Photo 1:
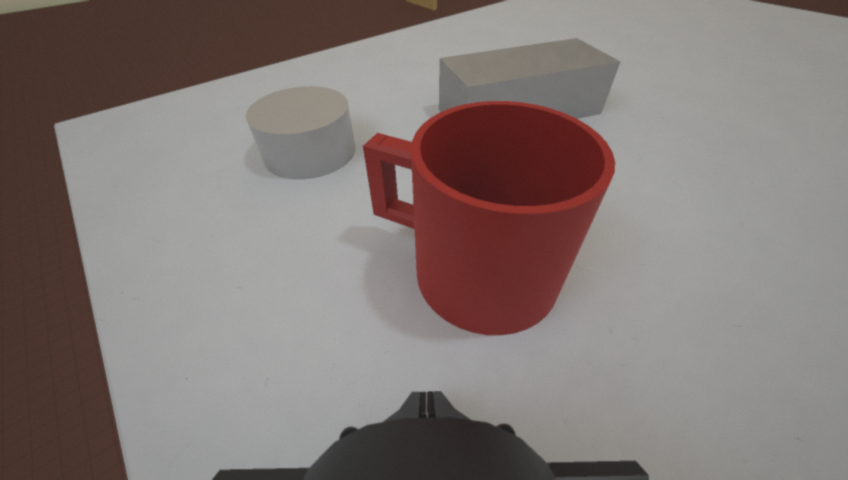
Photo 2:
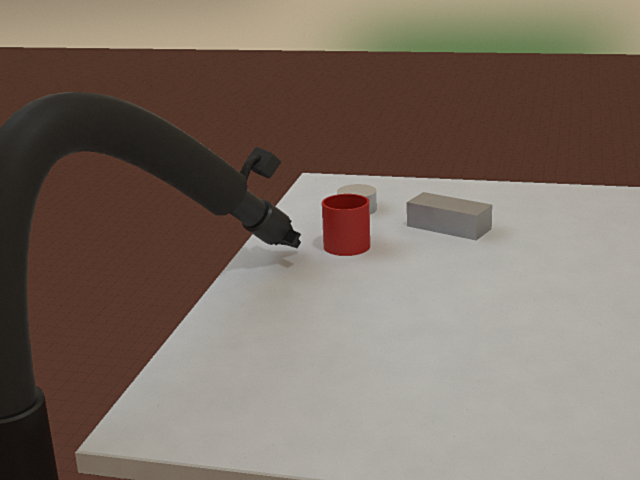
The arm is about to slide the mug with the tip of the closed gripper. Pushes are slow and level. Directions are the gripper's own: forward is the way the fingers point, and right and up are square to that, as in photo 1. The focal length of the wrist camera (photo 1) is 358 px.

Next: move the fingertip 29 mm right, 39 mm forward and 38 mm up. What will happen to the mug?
It slides, and turns counterclockwise by about 10° (seen from above).
